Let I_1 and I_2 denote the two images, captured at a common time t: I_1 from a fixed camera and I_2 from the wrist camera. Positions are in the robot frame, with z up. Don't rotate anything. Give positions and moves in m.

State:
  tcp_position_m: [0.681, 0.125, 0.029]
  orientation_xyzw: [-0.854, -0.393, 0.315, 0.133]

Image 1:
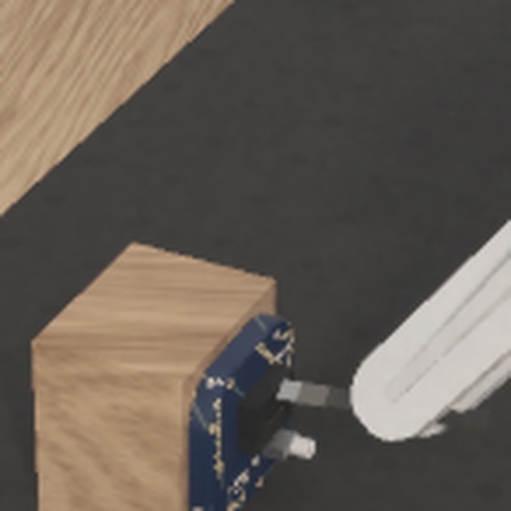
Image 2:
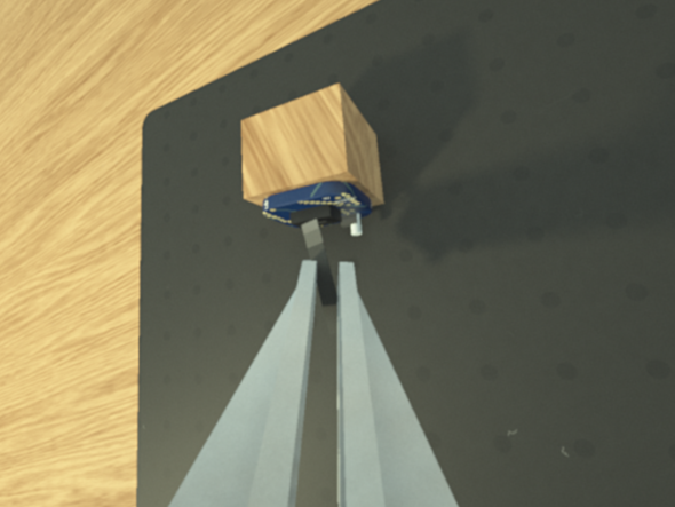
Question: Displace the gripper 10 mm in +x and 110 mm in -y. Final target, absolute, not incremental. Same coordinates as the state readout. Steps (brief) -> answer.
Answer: Now at [0.681, 0.125, 0.029]
Move by [0.010, -0.110, 0.000]
x: 0.681 + 0.010 = 0.691
y: 0.125 - 0.110 = 0.015
z: 0.029 + 0.000 = 0.029
Answer: [0.691, 0.015, 0.029]
